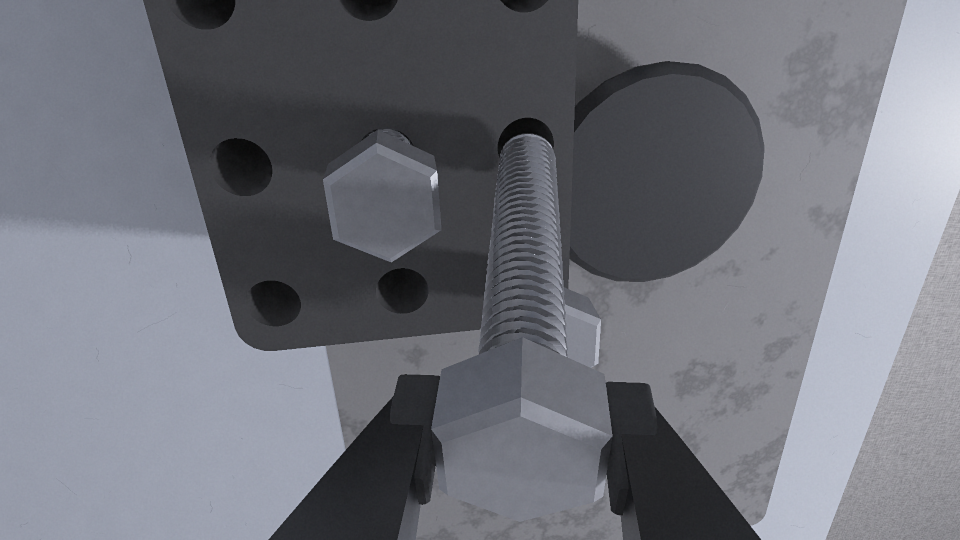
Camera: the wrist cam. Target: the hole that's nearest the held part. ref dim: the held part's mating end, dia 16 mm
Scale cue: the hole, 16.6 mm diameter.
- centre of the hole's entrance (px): (525, 146)
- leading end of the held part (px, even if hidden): (527, 158)
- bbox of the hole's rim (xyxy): [497, 117, 553, 174]

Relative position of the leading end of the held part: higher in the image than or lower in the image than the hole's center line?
lower
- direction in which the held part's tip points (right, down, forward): [0.07, -0.60, 0.80]
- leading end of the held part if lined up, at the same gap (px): (529, 152)
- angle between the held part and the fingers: 0°
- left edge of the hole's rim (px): (497, 147)

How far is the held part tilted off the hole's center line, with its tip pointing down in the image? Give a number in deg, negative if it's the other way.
-9

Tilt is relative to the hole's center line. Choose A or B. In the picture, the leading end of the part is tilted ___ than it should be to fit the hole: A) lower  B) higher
B
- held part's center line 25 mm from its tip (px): (526, 202)

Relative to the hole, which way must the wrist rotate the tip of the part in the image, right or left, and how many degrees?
Left, 11 degrees

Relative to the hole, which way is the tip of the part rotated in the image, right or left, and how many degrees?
Right, 11 degrees
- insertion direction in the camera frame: [-0.13, -0.46, 0.88]
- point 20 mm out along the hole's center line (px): (540, 167)
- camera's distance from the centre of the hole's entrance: 17.4 cm
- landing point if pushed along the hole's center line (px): (523, 152)
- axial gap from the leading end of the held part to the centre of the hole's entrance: 5.8 mm
